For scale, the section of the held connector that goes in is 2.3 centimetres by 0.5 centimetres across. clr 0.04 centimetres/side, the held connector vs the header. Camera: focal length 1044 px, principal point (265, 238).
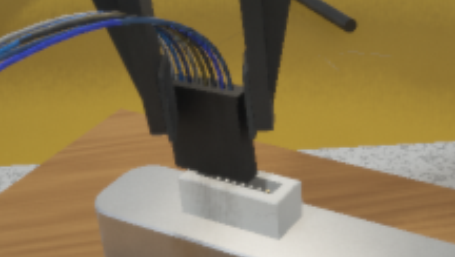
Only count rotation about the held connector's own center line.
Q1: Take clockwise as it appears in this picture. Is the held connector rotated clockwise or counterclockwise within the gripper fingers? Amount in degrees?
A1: Clockwise, 29.3°
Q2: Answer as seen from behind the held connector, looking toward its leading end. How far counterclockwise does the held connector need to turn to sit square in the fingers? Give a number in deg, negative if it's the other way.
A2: 29.3
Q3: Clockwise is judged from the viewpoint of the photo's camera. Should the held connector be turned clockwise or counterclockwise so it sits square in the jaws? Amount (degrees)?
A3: Counterclockwise, 29.3°
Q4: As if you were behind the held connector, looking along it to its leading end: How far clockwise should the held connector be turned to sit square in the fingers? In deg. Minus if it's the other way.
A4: -29.3
